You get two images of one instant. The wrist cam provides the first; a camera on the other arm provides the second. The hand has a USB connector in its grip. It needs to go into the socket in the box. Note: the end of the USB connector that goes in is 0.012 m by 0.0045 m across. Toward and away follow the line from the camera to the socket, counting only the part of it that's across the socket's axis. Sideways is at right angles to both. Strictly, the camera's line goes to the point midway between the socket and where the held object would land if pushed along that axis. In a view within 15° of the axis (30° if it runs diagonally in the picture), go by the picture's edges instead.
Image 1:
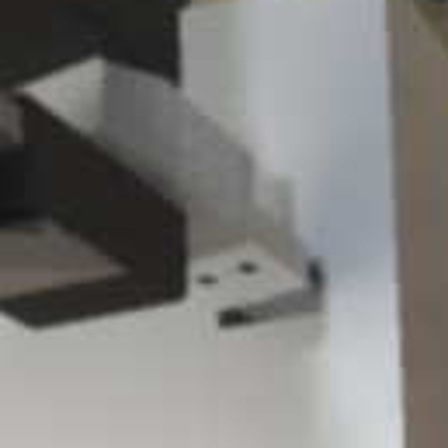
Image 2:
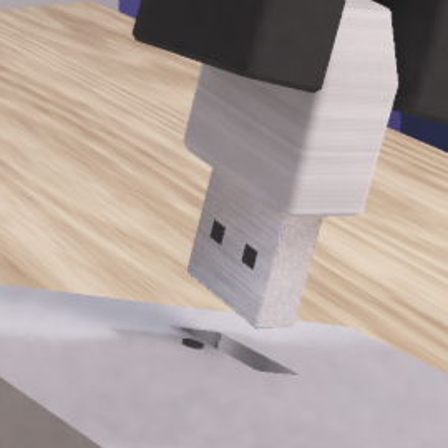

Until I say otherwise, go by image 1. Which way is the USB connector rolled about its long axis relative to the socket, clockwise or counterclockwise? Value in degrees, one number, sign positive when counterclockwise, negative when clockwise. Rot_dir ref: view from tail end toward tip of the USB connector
0
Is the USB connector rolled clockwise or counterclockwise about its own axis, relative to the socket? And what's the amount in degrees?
0°
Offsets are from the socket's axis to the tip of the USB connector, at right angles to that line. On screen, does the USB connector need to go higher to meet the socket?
No
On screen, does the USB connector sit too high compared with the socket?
Yes
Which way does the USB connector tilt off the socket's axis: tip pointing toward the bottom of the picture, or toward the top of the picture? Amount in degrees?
0°
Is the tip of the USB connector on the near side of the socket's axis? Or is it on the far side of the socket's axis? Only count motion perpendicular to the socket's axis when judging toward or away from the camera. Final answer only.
Near side
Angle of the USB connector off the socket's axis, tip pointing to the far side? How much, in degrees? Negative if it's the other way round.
-12
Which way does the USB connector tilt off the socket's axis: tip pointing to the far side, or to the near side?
Near side
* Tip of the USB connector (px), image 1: (262, 280)
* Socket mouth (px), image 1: (268, 297)
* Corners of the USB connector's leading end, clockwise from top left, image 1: (219, 273), (310, 246), (308, 286), (217, 312)
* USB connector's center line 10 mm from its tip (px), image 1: (200, 232)
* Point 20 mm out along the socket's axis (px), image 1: (167, 224)
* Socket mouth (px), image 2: (237, 350)
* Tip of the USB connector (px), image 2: (238, 299)
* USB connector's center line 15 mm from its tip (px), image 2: (277, 150)
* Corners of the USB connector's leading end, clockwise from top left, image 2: (184, 272), (222, 271), (294, 328), (255, 330)
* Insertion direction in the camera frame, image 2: [-0.25, 0.97, 0.05]
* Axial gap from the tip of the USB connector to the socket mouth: 4 mm
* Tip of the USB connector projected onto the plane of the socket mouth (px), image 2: (226, 344)
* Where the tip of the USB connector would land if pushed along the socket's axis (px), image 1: (282, 294)
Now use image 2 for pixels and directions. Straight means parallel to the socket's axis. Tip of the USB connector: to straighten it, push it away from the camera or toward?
Toward
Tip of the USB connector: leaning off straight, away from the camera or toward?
Away
